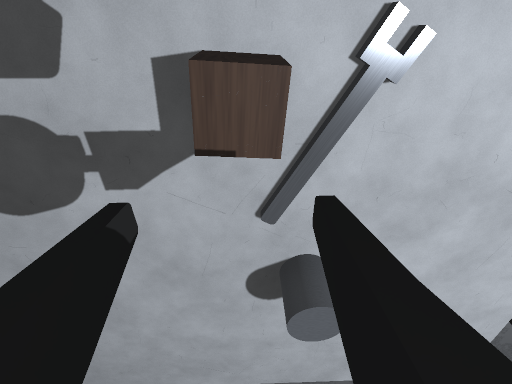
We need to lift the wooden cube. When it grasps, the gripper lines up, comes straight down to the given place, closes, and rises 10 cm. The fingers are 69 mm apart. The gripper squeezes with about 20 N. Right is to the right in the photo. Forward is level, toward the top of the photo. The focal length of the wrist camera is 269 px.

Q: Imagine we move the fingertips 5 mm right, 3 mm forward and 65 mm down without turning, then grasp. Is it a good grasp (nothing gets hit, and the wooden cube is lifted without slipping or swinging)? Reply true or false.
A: true

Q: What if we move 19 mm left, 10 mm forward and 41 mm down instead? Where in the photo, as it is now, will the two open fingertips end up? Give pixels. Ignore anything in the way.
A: (119, 150) and (260, 145)

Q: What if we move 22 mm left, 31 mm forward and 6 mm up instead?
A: (28, 149) and (258, 142)

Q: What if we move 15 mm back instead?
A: (143, 245) and (309, 238)
